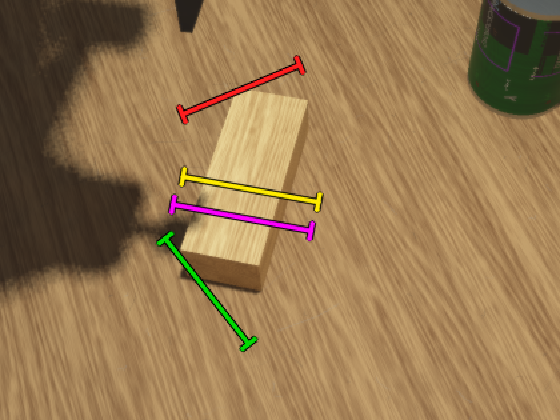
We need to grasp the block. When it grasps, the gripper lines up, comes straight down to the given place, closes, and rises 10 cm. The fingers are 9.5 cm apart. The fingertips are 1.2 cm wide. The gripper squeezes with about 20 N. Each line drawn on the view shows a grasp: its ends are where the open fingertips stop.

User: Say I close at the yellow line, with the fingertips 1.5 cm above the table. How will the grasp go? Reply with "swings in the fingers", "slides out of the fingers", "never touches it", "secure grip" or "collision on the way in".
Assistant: secure grip
